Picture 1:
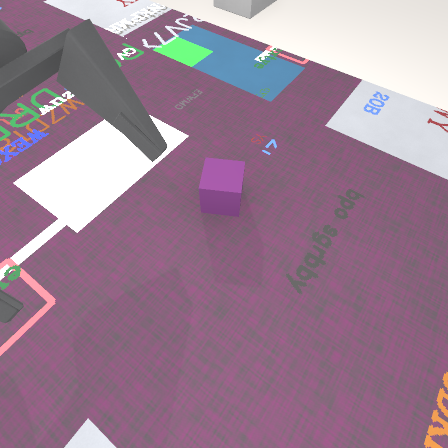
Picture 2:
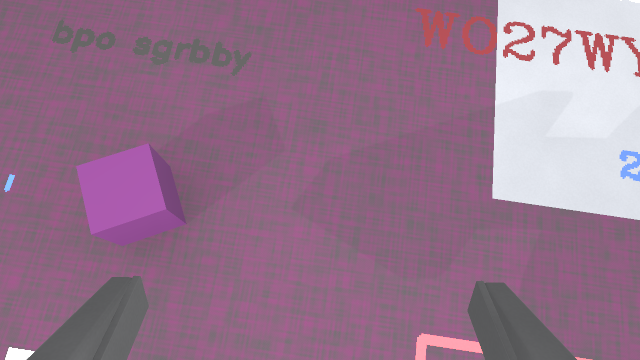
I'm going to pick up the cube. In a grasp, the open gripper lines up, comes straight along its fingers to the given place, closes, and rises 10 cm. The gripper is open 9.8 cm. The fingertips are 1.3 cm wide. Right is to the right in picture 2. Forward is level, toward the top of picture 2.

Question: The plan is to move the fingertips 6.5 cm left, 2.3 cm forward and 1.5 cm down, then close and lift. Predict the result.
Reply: It slips out of the fingers as they lift.
